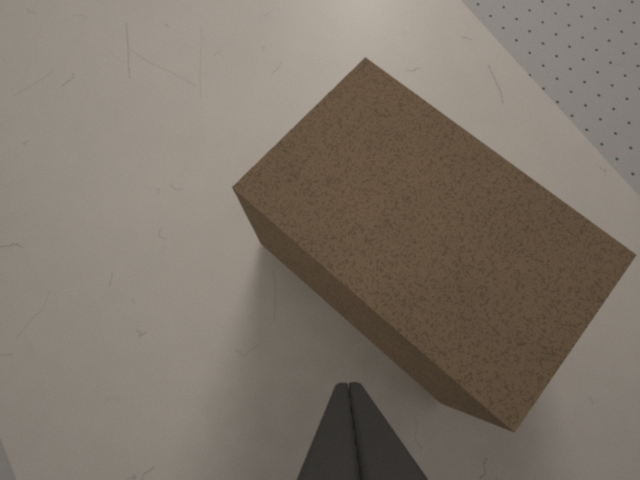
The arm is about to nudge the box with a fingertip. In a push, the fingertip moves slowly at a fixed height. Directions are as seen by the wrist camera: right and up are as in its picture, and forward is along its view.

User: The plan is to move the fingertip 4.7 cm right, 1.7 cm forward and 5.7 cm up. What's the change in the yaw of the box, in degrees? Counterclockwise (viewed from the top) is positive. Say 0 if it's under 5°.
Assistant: 30

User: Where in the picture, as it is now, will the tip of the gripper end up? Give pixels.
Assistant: [470, 218]

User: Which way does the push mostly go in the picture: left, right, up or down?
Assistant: up

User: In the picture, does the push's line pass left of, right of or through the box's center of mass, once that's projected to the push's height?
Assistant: Right of it

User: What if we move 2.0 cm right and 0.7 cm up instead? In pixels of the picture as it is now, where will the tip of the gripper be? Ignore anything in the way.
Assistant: [407, 365]

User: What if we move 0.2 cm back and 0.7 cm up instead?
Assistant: [348, 367]

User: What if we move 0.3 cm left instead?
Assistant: [339, 386]

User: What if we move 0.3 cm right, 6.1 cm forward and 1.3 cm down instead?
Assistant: [344, 367]
